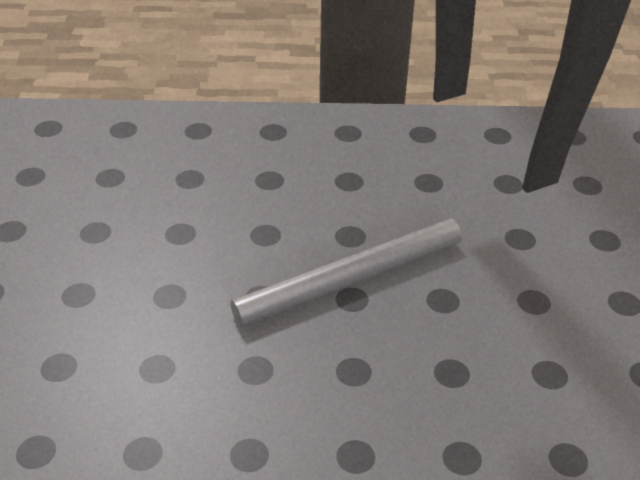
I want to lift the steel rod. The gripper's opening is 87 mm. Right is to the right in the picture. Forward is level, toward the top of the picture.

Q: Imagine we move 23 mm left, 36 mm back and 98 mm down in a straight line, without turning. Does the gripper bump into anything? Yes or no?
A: Yes
